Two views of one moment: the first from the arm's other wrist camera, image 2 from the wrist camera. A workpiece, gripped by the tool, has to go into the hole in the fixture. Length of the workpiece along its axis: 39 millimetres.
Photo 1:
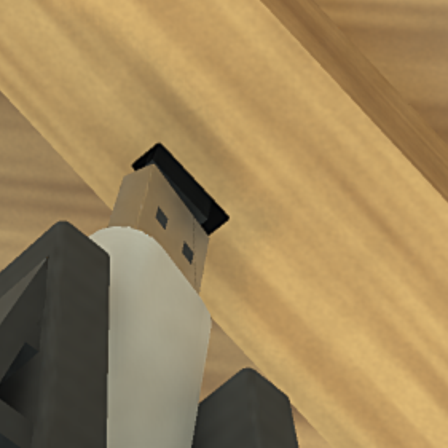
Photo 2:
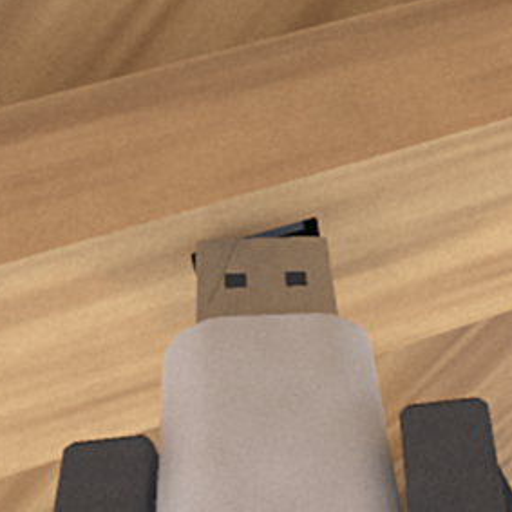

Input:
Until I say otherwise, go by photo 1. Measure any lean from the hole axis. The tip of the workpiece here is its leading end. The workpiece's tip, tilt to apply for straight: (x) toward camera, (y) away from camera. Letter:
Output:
y
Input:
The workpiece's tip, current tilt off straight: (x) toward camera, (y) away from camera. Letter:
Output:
x
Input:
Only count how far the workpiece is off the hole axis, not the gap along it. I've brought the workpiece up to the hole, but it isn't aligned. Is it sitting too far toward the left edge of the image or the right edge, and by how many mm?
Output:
The left edge, 1.0 mm
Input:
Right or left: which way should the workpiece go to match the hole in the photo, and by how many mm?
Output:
Right, 1.0 mm
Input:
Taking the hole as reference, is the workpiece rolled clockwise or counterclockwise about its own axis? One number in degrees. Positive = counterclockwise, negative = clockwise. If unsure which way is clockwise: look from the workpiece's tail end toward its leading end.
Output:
-12
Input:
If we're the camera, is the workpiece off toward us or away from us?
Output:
away from us
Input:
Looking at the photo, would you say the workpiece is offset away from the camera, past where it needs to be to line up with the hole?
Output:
Yes
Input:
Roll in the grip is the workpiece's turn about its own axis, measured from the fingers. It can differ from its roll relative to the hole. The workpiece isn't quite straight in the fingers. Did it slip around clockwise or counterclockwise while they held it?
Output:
It slipped around clockwise, 11 degrees.
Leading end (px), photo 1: [166, 206]
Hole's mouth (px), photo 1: [180, 191]
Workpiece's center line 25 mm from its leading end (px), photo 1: [120, 391]
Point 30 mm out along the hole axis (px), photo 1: [131, 356]
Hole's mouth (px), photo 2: [257, 250]
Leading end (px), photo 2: [261, 255]
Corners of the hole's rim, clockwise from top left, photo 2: [189, 253], [317, 215], [322, 248], [198, 285]
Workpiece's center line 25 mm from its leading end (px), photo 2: [278, 492]
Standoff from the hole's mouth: 1.9 mm
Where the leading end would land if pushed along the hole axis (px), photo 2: [257, 239]
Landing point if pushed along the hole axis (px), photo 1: [169, 198]
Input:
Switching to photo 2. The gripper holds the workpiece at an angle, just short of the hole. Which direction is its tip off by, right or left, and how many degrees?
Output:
Right, 8 degrees
